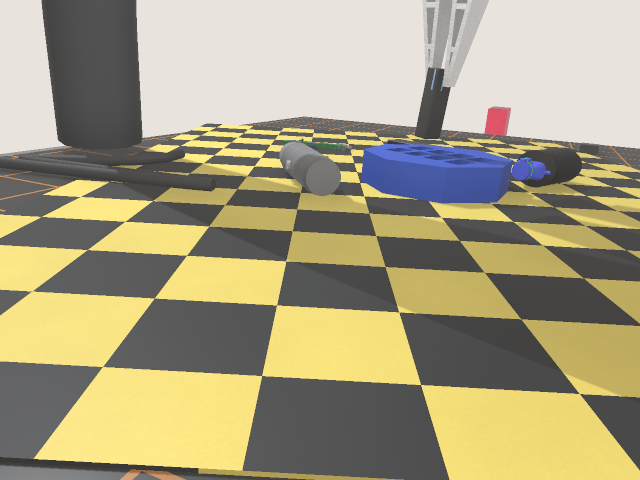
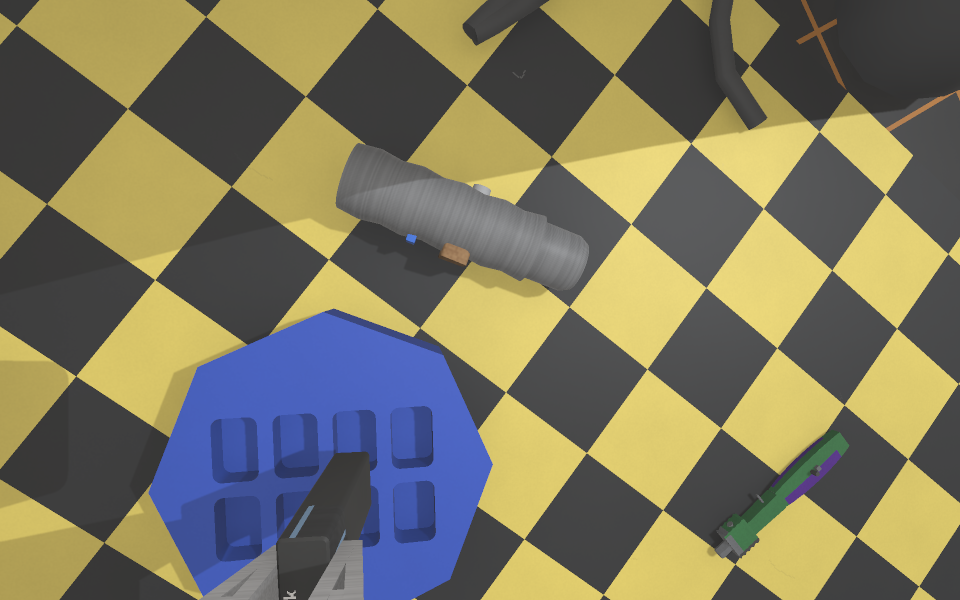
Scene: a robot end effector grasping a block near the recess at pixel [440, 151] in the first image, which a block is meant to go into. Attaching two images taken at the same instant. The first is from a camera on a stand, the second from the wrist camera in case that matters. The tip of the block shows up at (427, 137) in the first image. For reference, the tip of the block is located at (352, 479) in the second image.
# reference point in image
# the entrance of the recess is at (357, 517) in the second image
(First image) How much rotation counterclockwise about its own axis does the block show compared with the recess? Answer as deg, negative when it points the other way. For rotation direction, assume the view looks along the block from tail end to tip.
0

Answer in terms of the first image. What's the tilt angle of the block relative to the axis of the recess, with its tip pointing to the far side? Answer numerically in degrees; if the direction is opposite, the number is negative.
2

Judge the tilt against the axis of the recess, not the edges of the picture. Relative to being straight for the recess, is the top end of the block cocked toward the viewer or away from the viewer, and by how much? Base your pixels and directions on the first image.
Toward the viewer, 2°

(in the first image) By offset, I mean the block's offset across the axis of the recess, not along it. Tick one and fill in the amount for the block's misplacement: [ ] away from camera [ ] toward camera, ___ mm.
Toward camera, 11.8 mm

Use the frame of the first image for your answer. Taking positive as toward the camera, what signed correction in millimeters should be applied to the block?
-11.8 mm

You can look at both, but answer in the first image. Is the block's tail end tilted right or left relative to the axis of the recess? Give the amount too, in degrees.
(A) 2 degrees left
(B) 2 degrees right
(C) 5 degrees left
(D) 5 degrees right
D

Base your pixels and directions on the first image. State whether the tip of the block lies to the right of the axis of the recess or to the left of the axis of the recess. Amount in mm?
9.7 mm left

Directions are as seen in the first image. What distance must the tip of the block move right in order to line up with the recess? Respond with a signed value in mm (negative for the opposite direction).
9.7
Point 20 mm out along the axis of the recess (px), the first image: (444, 121)
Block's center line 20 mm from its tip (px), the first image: (433, 106)
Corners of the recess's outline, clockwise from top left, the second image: (334, 488), (378, 484), (380, 545), (337, 550)
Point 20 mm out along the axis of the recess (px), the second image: (349, 555)
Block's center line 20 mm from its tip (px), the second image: (334, 516)
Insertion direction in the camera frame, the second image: [-0.15, -0.03, 0.99]
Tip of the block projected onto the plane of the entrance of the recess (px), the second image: (356, 465)
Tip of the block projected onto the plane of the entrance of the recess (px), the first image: (425, 152)
